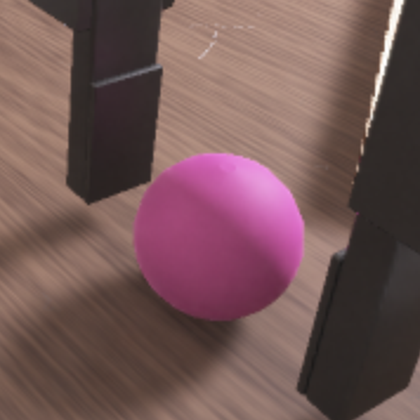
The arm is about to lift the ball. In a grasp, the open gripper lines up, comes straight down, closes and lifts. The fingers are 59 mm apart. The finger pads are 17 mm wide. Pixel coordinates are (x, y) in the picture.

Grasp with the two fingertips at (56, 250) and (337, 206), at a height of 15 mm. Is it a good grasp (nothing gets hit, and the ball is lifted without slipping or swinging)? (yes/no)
yes
